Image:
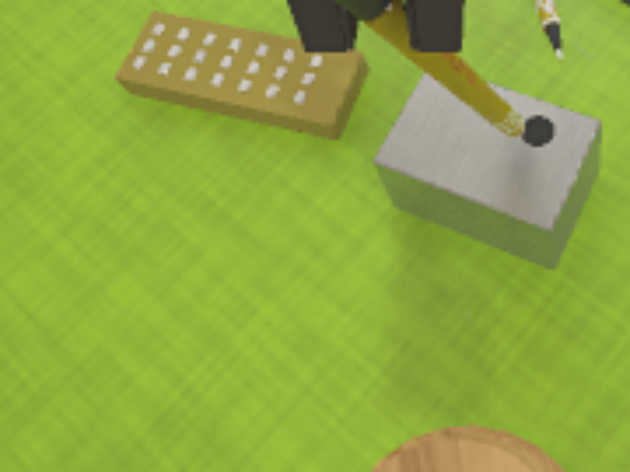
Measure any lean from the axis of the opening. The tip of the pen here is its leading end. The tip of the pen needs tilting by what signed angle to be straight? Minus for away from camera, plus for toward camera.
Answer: +18.0°
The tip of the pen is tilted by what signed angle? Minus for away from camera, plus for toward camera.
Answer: -18.0°
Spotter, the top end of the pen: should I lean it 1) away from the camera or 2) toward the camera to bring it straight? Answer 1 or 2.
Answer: 1
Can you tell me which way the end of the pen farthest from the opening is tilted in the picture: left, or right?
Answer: Left
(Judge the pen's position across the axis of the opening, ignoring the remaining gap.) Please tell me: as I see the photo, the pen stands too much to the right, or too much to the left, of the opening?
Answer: Too much to the left
